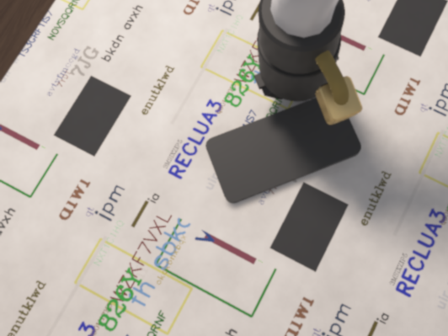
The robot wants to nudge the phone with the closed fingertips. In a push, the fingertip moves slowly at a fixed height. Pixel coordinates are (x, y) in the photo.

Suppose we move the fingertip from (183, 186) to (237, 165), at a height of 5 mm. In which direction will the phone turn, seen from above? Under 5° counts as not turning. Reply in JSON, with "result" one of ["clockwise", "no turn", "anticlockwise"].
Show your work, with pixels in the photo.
In the photo, it goes mostly right.
The center of mass is at (283, 147).
The push's line passes through the center of mass.
Pushing right, through the center of mass, slides it with almost no turn.
Answer: {"result": "no turn"}
